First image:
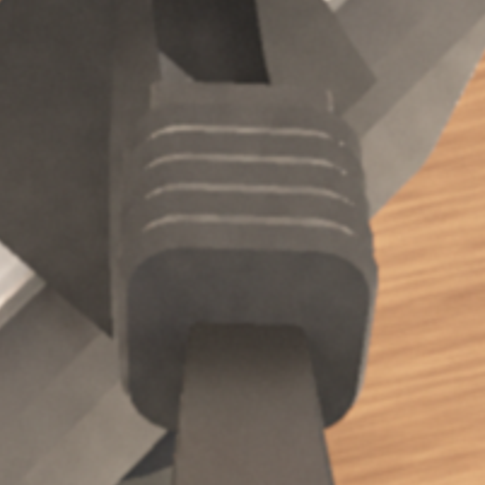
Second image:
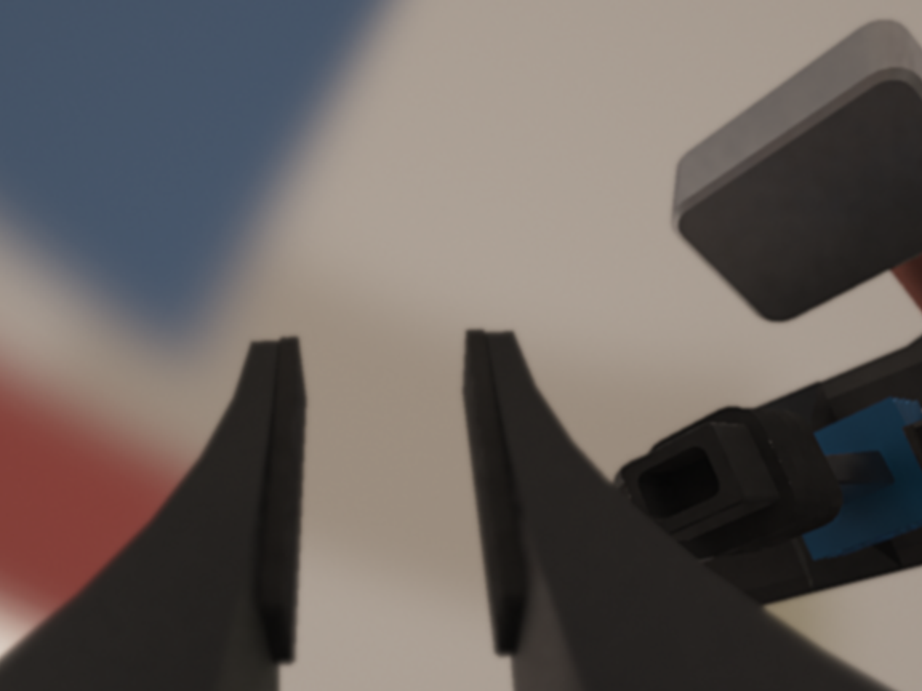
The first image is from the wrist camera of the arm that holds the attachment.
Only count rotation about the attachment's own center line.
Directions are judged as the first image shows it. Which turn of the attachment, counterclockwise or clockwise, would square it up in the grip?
Counterclockwise
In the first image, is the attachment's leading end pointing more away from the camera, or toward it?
Away
